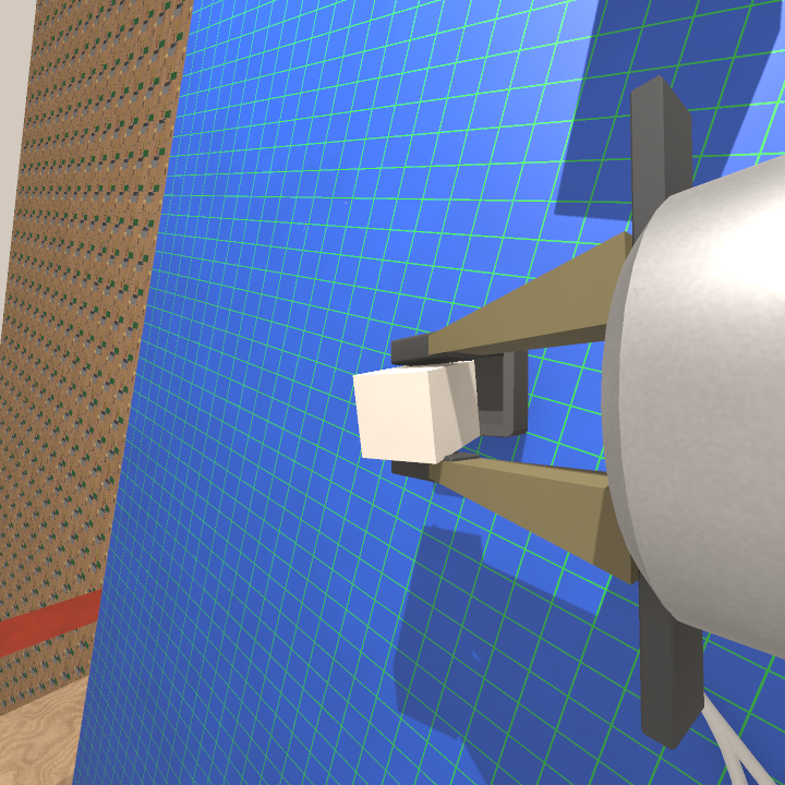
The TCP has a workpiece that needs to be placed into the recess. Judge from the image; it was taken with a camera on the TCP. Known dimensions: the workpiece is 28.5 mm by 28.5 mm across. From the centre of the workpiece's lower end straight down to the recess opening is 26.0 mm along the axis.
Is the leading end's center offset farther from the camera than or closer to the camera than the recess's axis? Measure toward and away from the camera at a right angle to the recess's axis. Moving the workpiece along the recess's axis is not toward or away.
Closer
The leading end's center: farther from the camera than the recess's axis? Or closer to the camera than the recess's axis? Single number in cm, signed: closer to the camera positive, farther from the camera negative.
0.11
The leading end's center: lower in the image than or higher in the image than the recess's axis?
Lower
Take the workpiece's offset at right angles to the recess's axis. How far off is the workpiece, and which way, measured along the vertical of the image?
4.7 mm toward the bottom
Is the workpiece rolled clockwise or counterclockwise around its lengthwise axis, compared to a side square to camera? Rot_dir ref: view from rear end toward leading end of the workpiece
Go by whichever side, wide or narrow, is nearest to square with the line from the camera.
Clockwise
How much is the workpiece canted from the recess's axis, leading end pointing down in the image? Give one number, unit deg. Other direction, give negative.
-10
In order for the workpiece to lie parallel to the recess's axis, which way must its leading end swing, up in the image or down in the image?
Down
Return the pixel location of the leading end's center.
[443, 399]
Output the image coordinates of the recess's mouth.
[467, 389]
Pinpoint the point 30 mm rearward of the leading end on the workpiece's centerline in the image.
[402, 413]
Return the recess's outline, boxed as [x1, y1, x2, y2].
[435, 351, 503, 426]
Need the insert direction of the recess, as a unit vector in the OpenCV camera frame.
[0.56, 0.02, 0.83]
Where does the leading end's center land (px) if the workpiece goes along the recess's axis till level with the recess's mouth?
[469, 399]
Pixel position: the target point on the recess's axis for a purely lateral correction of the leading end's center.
[441, 387]
